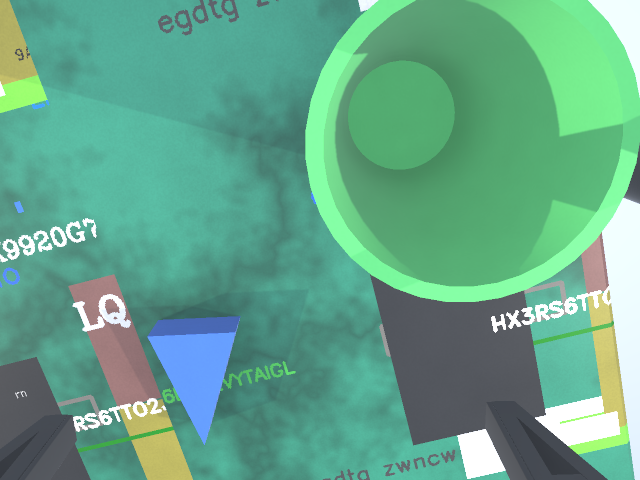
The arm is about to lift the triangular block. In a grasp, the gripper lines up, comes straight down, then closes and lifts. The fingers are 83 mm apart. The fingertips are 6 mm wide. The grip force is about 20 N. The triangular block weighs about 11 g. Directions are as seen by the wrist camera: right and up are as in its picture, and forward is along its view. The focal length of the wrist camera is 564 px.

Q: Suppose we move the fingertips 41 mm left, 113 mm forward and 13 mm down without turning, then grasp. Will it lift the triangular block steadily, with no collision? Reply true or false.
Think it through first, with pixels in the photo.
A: Open fingertips: (95, 364) and (300, 358)
Their height above the table: 6 mm
Way in: clear.
The fingers overlap it by 9 mm from their tips.
Width at the pads: 23 mm
Once gripped, the pads press on it about 20° from head-on.
Weight: about 11 g
Center of mass: (199, 363), 0 mm horizontally from the middle of where it's gripped
The pads can hold that.
Answer: true
